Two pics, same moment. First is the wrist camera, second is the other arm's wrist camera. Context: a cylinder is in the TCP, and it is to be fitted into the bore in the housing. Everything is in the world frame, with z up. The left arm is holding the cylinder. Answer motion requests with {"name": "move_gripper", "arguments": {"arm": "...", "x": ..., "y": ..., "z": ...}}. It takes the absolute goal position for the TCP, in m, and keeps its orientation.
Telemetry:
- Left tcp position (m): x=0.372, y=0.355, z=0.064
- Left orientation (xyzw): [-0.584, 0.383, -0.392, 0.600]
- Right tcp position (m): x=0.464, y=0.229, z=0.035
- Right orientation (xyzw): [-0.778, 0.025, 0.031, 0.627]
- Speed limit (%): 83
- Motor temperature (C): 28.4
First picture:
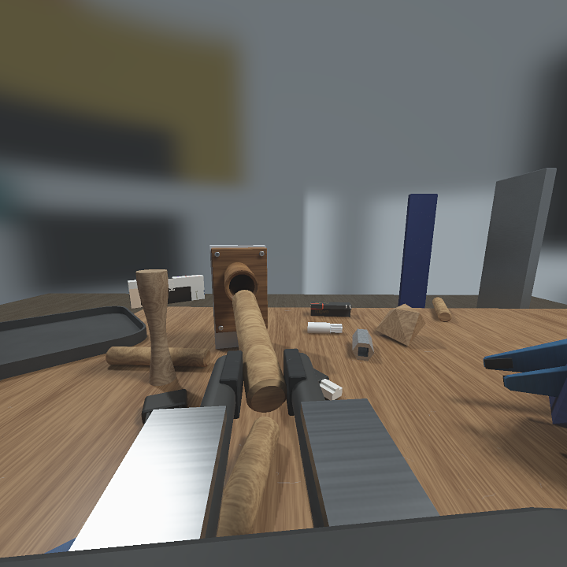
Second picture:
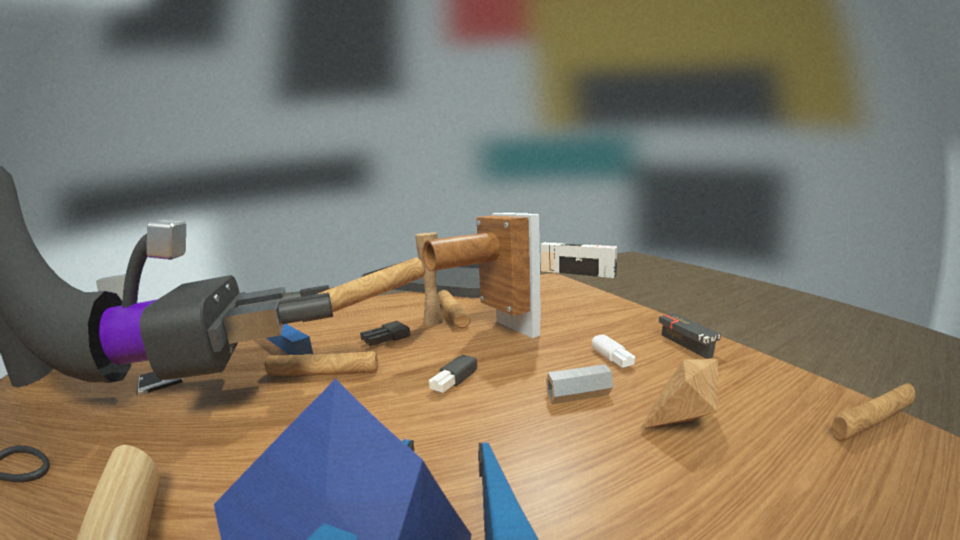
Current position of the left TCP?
x=0.372, y=0.355, z=0.064
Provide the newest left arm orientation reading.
[-0.584, 0.383, -0.392, 0.600]
